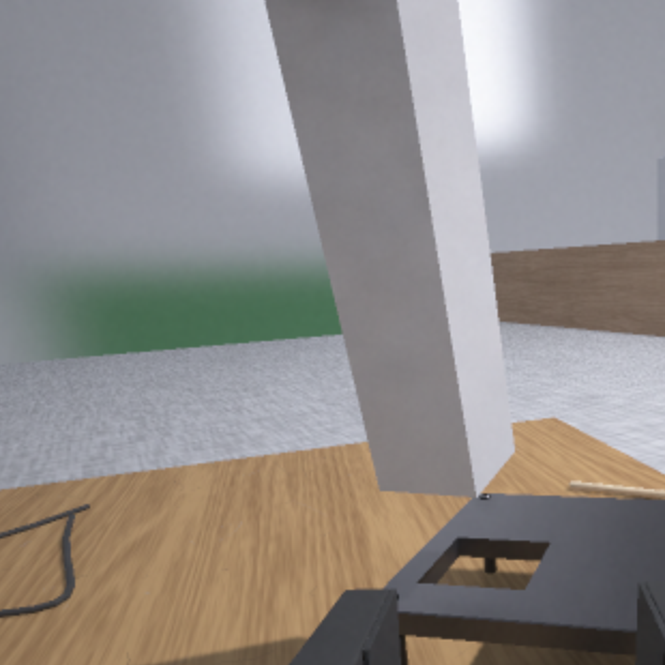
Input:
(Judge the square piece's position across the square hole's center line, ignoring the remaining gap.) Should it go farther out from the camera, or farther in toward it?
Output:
Farther in toward the camera, 2.6 mm.
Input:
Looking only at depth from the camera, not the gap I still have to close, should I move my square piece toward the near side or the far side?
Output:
Toward the near side.
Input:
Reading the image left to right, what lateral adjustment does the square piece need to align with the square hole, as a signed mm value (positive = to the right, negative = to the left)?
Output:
+8.3 mm
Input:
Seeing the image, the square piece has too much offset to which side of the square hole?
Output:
The left
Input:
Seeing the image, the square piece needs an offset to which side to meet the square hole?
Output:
The right
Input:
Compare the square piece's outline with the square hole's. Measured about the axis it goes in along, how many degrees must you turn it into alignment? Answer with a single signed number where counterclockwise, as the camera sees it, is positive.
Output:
+4.7 degrees
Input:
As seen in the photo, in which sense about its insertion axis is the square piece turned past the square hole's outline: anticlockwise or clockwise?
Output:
clockwise
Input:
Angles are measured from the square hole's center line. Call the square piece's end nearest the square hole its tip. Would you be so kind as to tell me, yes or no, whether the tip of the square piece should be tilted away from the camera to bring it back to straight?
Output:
No
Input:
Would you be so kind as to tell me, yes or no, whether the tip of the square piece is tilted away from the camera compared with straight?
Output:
Yes
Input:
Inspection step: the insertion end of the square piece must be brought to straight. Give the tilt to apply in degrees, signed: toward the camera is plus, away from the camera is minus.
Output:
7.8°
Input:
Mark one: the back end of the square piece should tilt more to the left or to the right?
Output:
right
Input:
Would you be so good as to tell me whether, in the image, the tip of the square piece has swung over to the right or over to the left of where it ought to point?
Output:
It has swung 3.9° over to the right.
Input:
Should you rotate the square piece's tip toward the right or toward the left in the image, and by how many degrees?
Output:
Toward the left, 3.9°
